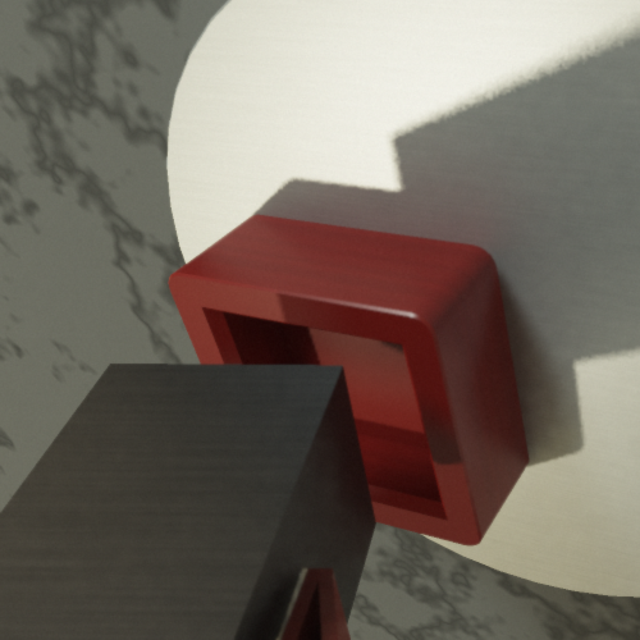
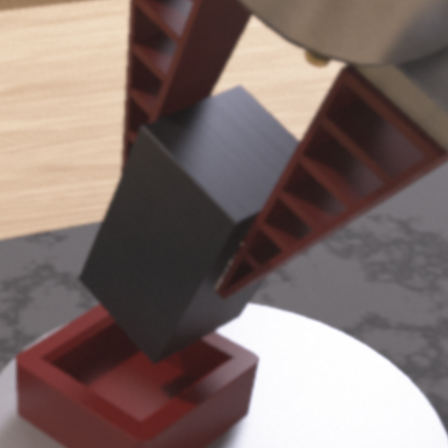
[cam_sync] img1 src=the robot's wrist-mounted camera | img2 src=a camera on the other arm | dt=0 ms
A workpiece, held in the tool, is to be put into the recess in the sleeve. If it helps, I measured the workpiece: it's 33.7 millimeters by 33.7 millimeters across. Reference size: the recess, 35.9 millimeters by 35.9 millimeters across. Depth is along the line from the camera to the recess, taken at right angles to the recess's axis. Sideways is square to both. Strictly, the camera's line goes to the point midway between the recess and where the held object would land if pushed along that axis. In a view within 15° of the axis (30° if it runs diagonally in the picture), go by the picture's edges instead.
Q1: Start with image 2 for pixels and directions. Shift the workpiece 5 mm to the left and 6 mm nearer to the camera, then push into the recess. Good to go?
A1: No. Tilt the workpiece's rear end 15° to the left and 13° further from the camera, pivoting on its tip. Twist it 4° anticlockwise, as seen from its rear end. Then make that move, and slide it straight in.
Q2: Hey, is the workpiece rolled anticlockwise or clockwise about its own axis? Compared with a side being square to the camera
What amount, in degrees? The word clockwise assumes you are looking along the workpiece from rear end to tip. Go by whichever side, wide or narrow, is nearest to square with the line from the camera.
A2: clockwise, 27°
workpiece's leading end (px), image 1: (253, 447)
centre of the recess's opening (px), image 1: (328, 416)
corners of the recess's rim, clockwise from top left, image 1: (214, 318), (395, 352), (436, 510), (273, 469)
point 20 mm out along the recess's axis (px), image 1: (253, 499)
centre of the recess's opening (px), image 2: (136, 357)
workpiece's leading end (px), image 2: (158, 299)
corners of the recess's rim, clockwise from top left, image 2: (49, 358), (131, 305), (225, 357), (141, 415)
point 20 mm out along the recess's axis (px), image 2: (141, 300)
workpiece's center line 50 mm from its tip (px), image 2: (230, 166)
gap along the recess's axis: 16 mm
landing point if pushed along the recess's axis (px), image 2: (154, 345)
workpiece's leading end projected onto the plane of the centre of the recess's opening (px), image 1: (316, 381)
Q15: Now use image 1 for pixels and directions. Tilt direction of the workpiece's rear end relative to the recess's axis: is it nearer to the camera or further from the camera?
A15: nearer
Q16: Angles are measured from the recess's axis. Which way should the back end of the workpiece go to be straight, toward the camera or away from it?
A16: Away from the camera, by 14°.
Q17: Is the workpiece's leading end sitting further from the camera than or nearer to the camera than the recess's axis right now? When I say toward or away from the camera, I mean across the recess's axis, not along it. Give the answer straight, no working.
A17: nearer
